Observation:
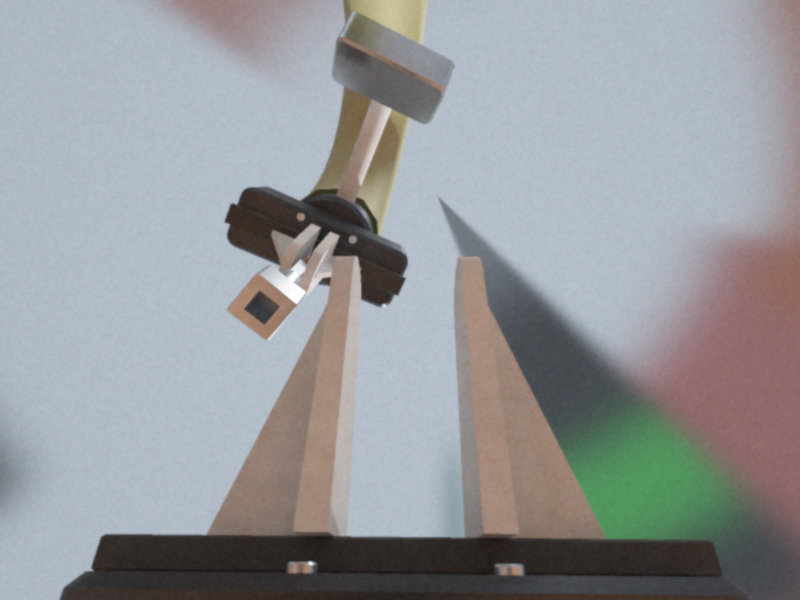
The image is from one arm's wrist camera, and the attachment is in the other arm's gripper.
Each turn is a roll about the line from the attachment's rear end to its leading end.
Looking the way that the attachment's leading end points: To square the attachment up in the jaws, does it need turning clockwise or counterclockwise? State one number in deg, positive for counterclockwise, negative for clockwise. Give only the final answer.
-17
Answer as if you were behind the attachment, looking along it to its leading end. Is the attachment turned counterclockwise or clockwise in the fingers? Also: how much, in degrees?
17 deg counterclockwise
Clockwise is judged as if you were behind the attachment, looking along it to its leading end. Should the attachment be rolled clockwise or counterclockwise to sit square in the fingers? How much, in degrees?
17 deg clockwise
